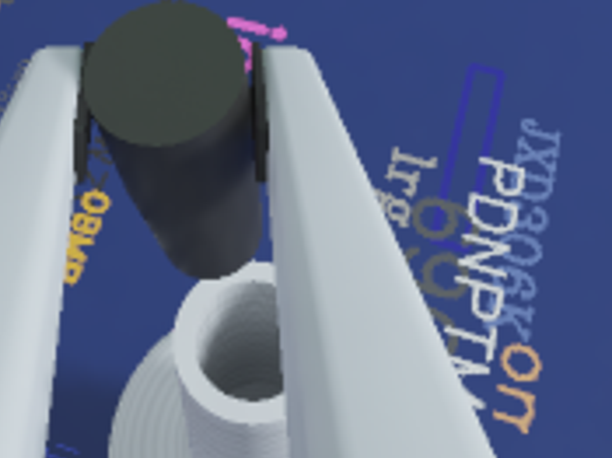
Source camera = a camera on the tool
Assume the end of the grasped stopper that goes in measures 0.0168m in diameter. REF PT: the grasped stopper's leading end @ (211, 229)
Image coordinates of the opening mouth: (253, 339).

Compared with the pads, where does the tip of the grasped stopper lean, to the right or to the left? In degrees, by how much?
9° right
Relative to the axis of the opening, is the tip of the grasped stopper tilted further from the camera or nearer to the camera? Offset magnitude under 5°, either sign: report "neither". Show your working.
Tip at (211, 229)
30 mm back along its center line: (176, 112)
If it were straight, that would be at (197, 102)
The difference has a component of 8.0 px nearer to the camera
At about 7.71 px/mm, that's 8.0 / 7.71 = 1.0 mm
Its top leans asin(1.0 / 30) = 2° that way, so its tip points further from the camera
=> neither
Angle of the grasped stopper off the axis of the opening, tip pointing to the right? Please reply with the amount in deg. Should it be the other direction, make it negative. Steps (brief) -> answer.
Tip at (211, 229)
30 mm back along its center line: (176, 112)
If it were straight, that would be at (197, 102)
The difference has a component of 22.3 px to the left
At about 8.8 px/mm, that's 22.3 / 8.8 = 2.5 mm
Its top leans asin(2.5 / 30) = 5° that way, so its tip points to the right
=> 5
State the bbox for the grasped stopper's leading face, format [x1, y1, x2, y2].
[161, 180, 262, 280]
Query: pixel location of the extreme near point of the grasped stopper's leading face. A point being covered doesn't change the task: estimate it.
(215, 279)
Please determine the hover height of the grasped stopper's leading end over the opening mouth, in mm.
34.0
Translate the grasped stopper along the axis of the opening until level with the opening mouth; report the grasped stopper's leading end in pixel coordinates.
(223, 340)
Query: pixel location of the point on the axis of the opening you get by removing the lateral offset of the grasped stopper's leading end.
(245, 227)
